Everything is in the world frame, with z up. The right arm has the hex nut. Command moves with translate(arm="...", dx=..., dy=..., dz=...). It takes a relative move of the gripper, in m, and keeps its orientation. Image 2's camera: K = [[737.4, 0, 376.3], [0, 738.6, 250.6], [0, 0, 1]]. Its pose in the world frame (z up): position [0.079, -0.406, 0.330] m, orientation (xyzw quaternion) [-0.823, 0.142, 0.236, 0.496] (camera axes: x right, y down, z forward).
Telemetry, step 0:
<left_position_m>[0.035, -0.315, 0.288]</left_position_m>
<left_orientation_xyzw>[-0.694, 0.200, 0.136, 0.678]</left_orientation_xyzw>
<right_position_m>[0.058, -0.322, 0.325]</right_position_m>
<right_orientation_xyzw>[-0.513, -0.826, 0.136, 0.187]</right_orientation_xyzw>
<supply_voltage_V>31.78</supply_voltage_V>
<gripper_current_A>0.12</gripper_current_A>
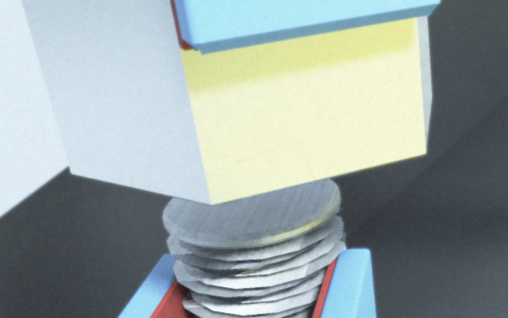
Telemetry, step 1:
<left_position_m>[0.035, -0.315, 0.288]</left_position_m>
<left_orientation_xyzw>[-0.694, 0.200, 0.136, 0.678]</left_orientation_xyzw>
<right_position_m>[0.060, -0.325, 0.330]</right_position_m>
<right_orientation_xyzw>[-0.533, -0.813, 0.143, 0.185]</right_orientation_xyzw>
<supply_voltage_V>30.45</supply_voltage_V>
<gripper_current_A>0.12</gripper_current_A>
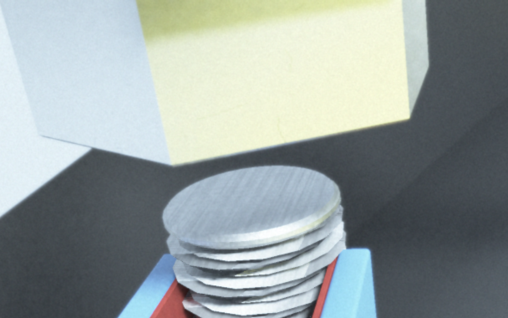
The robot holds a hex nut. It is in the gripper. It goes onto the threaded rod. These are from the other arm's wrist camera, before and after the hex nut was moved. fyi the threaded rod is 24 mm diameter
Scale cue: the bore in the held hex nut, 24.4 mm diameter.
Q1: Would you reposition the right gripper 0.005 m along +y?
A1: translate(arm="right", dx=0.000, dy=0.005, dz=0.000)
